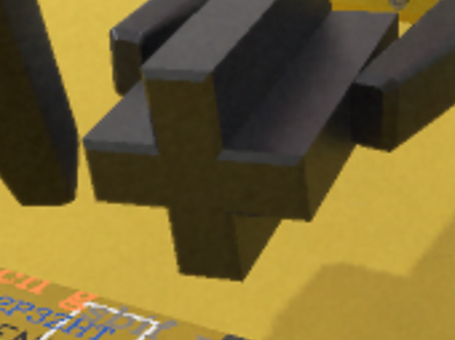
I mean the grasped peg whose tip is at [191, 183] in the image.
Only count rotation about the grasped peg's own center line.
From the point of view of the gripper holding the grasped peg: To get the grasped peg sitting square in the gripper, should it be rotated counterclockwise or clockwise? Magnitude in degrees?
counterclockwise, 4°
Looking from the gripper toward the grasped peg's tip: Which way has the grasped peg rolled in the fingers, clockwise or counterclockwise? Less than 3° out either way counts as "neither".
clockwise
